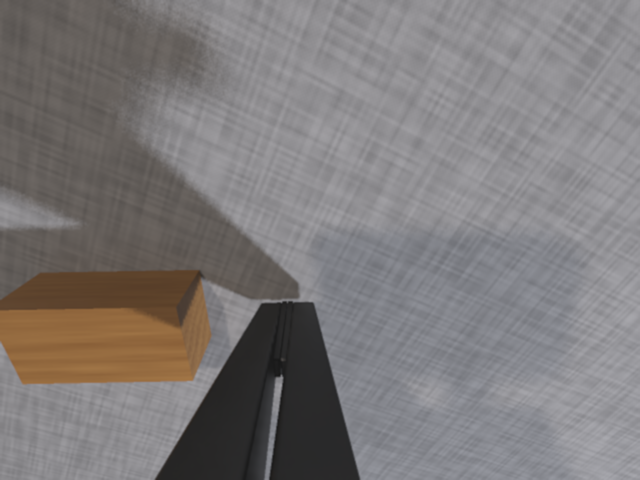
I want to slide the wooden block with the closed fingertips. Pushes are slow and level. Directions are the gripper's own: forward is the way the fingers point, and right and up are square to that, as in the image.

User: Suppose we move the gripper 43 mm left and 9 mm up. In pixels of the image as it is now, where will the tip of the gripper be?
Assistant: (145, 286)

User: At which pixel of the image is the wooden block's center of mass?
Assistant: (114, 325)

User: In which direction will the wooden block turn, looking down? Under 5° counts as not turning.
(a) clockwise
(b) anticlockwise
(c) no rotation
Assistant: b

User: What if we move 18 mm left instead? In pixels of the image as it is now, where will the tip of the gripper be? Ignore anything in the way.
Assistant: (231, 309)

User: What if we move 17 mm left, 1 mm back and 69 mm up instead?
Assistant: (199, 64)
